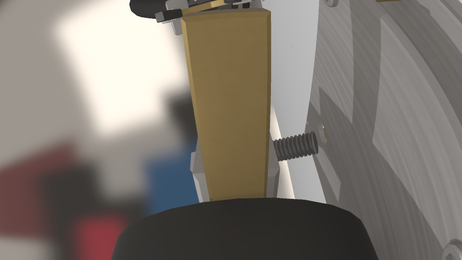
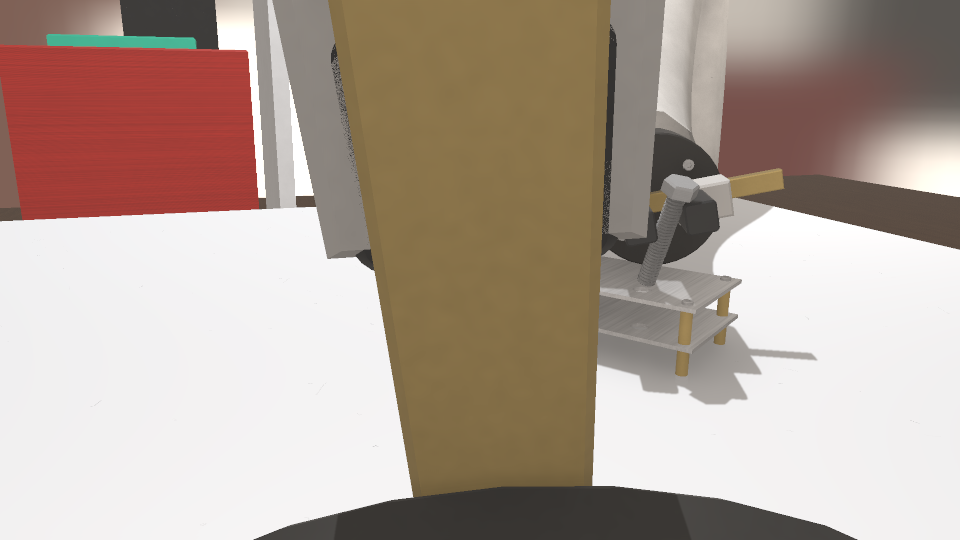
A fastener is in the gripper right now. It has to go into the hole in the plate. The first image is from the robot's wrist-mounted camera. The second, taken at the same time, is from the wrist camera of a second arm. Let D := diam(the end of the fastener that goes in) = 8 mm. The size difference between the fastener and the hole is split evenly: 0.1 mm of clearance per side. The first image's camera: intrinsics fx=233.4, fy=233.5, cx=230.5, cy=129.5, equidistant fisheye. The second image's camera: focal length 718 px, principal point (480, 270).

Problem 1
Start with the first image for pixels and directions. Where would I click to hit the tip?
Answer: (315, 142)

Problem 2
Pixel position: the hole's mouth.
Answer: (322, 133)

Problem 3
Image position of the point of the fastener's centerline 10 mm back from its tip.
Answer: (287, 148)

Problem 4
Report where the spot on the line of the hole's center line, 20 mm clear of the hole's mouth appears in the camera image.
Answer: (264, 148)

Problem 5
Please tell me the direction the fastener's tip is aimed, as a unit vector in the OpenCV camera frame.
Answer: [0.85, -0.22, -0.47]

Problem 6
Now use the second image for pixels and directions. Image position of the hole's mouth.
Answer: (642, 289)

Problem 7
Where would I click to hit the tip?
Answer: (645, 281)

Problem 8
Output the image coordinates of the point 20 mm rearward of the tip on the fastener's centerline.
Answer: (660, 242)

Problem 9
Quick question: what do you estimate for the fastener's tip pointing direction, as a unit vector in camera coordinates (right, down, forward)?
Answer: [-0.17, 0.81, 0.55]

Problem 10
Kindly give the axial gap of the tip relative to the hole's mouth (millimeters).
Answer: 3.1

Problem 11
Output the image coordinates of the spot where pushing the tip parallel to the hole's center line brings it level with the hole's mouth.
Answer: (645, 288)

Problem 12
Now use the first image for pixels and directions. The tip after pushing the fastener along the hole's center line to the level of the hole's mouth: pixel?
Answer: (324, 140)

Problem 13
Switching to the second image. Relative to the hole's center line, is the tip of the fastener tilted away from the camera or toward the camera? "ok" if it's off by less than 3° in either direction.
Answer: Away

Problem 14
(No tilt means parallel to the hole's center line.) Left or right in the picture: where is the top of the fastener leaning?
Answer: Right

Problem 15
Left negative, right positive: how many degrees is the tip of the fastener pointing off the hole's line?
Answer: -13°

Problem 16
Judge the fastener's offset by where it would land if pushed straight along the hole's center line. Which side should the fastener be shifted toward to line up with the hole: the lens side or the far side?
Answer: the lens side

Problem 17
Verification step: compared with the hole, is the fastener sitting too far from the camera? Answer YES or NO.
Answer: YES
